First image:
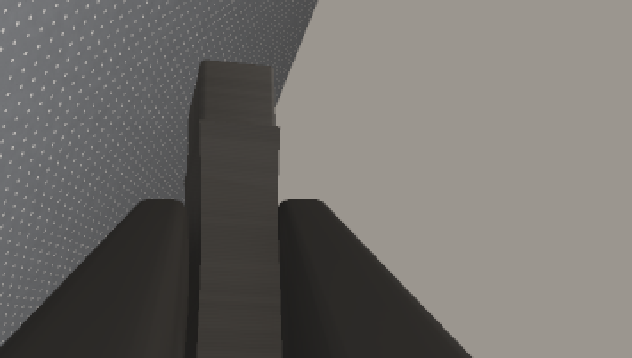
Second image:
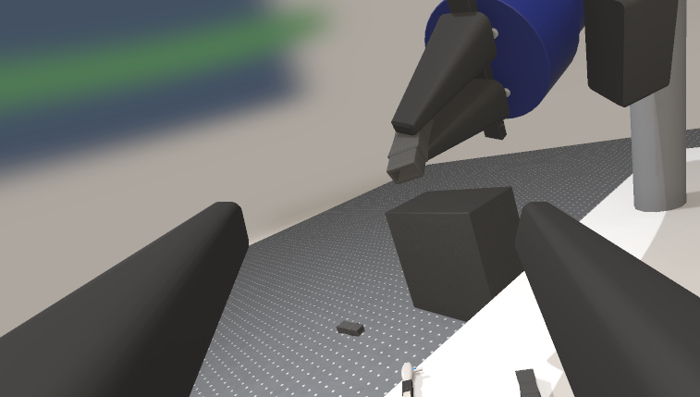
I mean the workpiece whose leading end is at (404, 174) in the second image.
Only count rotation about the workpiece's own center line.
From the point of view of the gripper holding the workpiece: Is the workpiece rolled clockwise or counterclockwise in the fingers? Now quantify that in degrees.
clockwise, 10°

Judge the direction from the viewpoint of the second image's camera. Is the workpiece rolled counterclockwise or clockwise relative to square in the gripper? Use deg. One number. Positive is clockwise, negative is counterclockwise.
-10

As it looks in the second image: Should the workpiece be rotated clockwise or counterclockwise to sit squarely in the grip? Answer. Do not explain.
clockwise
